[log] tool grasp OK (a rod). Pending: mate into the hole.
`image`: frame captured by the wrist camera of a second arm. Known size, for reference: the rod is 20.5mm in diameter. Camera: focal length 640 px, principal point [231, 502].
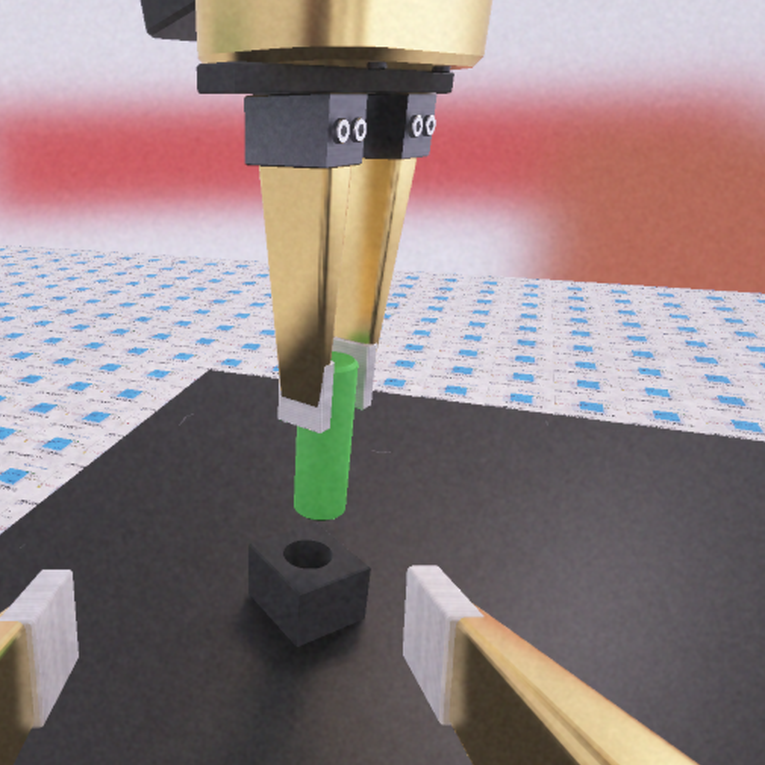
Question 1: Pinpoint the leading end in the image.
[319, 508]
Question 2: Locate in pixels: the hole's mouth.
[307, 554]
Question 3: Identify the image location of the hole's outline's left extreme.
[283, 552]
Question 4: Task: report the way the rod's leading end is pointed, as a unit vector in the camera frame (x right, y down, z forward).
[0.02, 0.85, 0.52]
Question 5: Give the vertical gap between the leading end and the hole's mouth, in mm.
24.4 mm
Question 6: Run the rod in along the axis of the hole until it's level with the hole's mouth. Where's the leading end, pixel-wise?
[316, 557]
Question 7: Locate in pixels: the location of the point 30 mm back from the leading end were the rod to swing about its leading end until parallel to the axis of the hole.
[323, 441]
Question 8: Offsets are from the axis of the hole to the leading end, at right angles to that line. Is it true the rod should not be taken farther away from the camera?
No
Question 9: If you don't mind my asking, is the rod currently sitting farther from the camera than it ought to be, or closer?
closer
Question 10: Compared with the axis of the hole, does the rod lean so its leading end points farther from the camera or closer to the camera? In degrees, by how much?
0.0°
